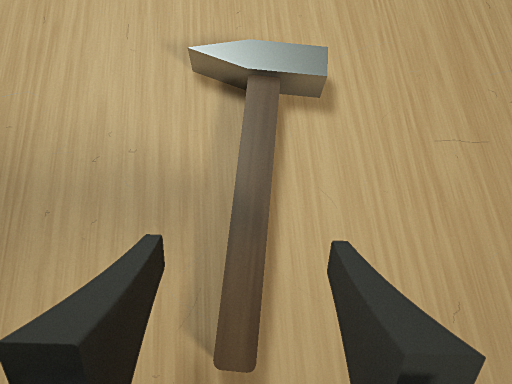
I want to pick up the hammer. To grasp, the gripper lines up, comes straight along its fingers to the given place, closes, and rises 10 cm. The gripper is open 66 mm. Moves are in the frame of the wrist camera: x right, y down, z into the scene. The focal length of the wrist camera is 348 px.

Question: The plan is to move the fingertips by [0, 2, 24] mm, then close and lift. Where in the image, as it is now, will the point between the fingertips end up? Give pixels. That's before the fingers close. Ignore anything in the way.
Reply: [248, 249]

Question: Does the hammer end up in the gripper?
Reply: No
